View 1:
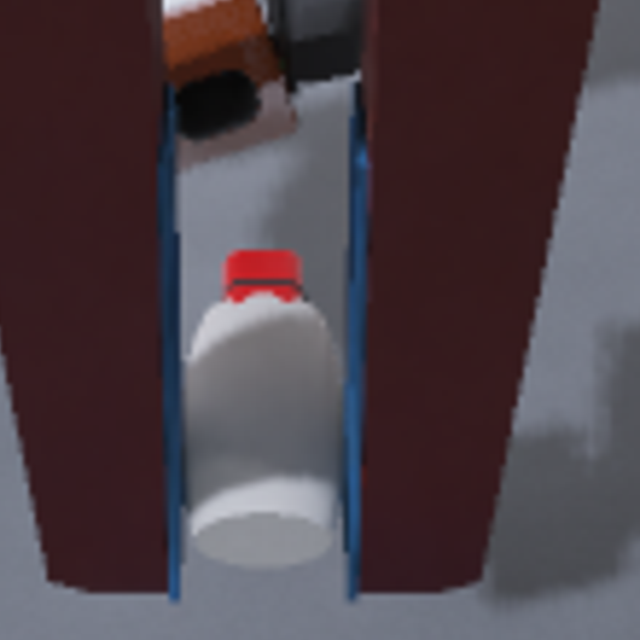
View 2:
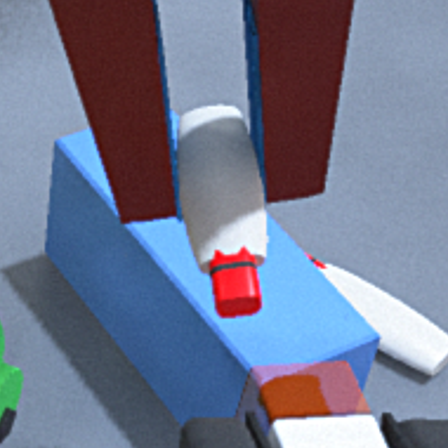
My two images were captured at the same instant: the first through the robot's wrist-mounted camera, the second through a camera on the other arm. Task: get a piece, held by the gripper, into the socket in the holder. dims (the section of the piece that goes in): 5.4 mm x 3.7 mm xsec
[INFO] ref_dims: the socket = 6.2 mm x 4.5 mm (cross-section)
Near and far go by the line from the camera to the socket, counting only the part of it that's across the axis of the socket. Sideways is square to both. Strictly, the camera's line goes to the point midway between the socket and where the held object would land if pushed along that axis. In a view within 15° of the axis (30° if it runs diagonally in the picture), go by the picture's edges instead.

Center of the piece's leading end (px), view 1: (263, 272)
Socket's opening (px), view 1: (214, 105)
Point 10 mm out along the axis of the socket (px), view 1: (235, 172)
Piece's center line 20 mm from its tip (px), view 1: (263, 427)
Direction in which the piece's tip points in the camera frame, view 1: [0.03, -0.54, 0.84]
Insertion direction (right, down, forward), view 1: [-0.13, -0.59, 0.80]
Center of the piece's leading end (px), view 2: (238, 307)
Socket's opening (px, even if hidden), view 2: (288, 391)
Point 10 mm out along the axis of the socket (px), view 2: (262, 327)
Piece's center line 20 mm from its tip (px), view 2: (219, 184)
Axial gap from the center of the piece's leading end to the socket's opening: 17.4 mm
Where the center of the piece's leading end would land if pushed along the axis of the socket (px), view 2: (282, 415)
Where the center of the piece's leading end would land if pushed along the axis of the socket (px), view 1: (226, 148)
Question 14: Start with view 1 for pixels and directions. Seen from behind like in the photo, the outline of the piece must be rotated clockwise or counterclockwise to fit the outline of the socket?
counterclockwise
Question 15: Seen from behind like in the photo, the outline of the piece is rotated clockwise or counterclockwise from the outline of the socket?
clockwise
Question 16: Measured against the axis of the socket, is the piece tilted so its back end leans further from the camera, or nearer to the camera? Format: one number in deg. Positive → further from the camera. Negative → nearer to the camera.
-6
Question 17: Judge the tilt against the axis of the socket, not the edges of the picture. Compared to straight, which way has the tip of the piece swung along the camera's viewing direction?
Away from the camera
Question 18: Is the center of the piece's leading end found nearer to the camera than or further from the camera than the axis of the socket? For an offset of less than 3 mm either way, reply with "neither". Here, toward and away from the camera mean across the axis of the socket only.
Further
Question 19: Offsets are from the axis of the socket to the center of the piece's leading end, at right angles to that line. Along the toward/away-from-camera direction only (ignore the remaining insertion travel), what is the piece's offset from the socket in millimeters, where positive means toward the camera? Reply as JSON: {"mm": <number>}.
{"mm": -3.8}
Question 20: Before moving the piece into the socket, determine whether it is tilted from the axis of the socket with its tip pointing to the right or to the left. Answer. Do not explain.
Right
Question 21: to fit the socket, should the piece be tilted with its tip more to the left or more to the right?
left
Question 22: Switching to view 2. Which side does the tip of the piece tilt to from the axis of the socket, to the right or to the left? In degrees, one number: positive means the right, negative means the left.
-10
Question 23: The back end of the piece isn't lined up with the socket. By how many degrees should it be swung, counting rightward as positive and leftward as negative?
-10°
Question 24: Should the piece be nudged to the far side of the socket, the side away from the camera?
No
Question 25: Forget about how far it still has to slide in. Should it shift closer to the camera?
Yes
